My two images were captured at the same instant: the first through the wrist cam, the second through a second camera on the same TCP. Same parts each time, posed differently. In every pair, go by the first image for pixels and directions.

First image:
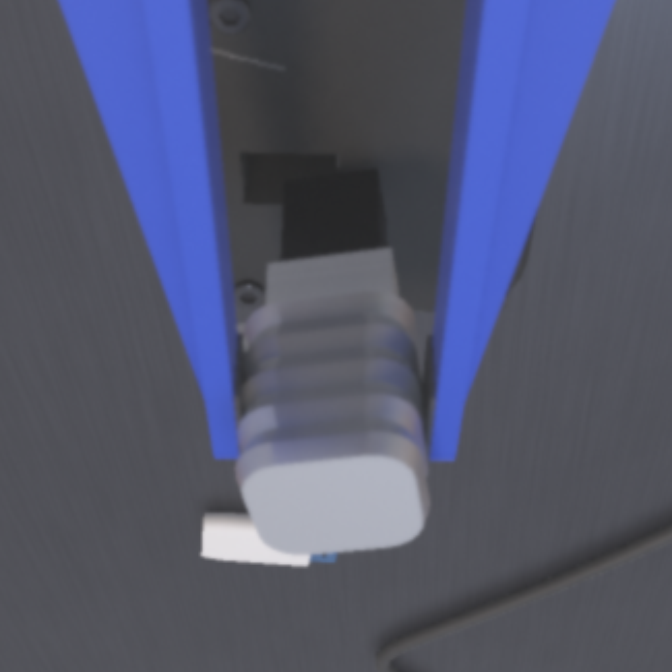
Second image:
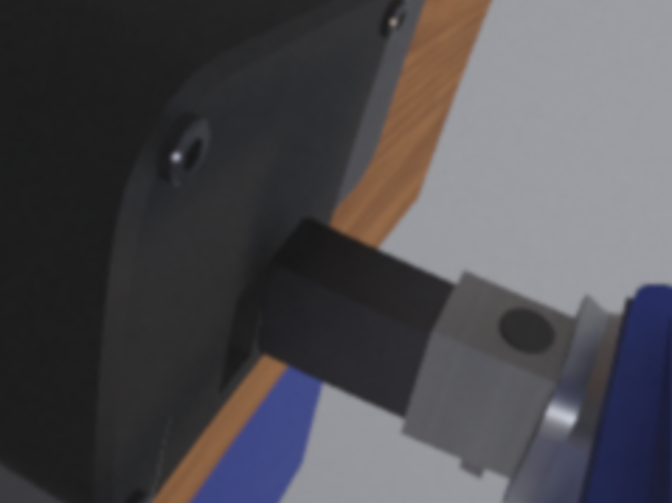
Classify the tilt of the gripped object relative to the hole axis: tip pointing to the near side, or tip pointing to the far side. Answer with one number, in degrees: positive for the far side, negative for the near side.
0
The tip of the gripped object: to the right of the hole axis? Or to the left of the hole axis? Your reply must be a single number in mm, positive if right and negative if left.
8
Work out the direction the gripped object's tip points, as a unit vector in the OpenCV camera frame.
[-0.01, -0.84, 0.54]

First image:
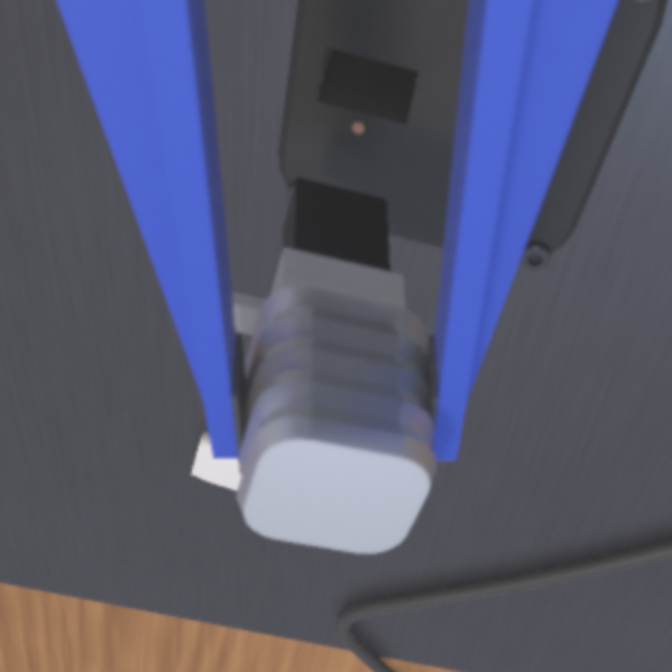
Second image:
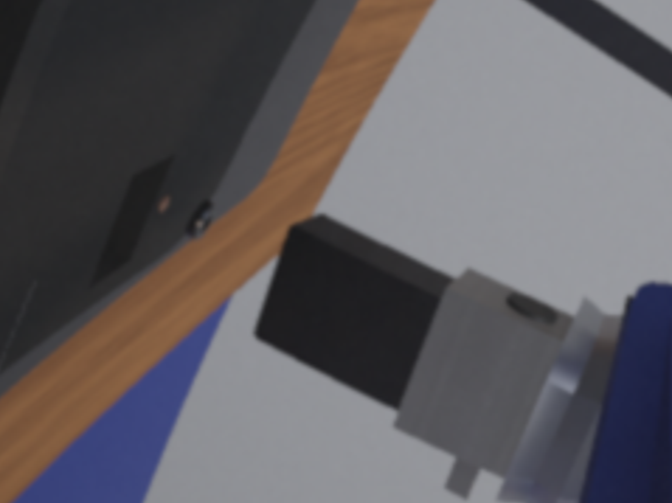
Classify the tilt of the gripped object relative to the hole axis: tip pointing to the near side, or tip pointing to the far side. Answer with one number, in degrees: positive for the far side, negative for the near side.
5
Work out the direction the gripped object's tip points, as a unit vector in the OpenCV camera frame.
[-0.02, -0.81, 0.59]

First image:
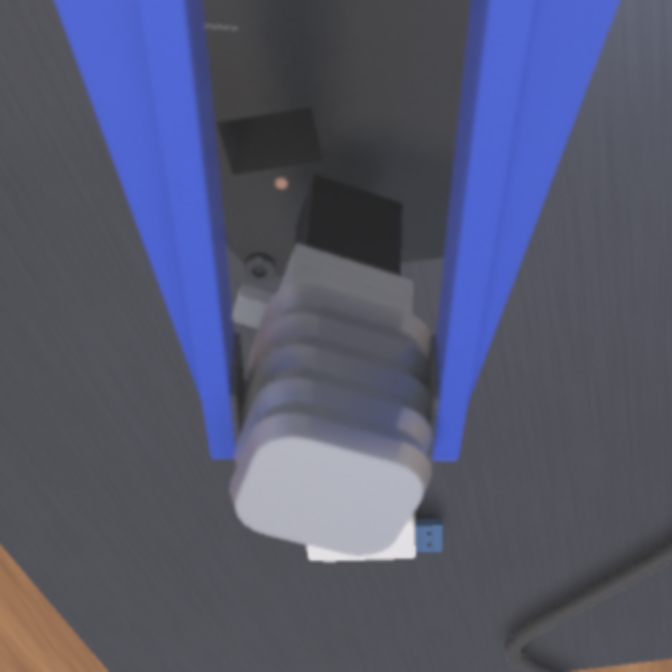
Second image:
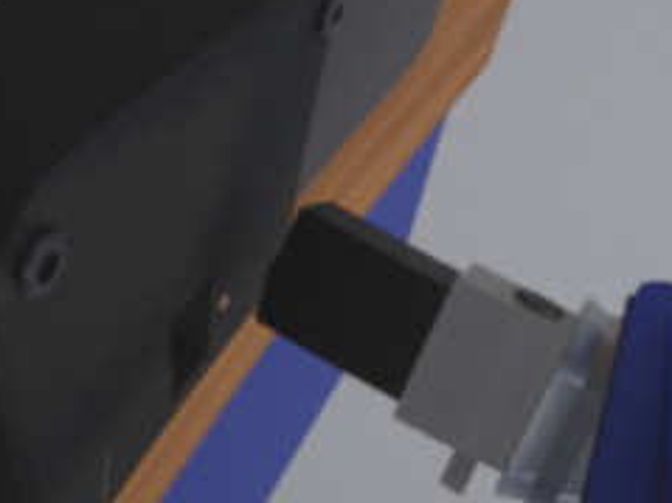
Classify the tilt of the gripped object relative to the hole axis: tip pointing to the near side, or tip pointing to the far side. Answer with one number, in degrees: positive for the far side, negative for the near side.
2
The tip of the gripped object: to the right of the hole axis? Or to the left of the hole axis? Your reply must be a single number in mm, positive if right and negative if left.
13
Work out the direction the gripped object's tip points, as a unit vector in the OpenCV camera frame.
[0.04, -0.81, 0.59]

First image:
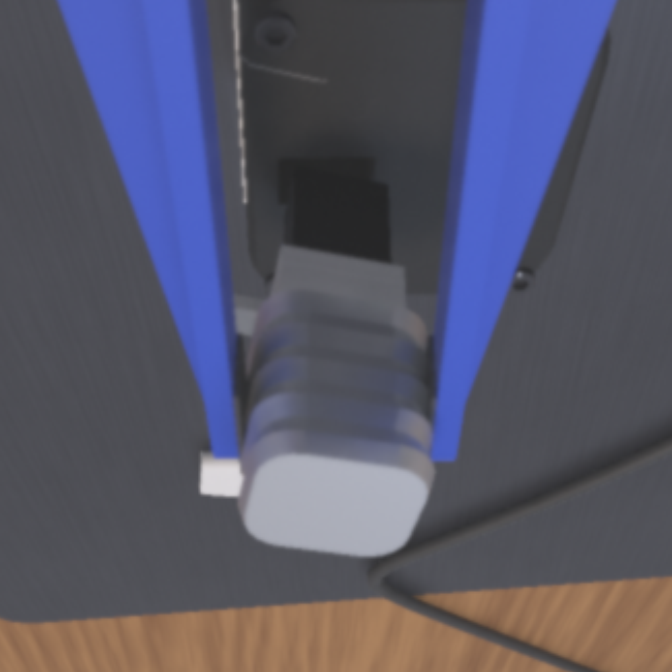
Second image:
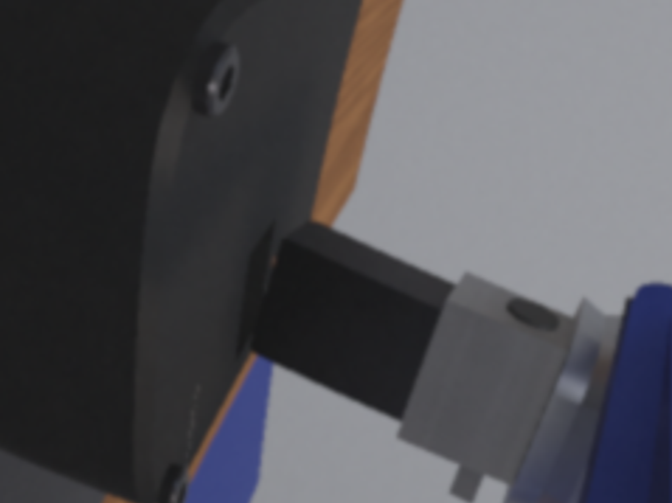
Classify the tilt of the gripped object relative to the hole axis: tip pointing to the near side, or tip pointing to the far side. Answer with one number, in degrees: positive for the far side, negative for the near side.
7
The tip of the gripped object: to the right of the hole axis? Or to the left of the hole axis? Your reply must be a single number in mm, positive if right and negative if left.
1
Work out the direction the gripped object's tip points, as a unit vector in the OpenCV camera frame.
[-0.01, -0.84, 0.54]
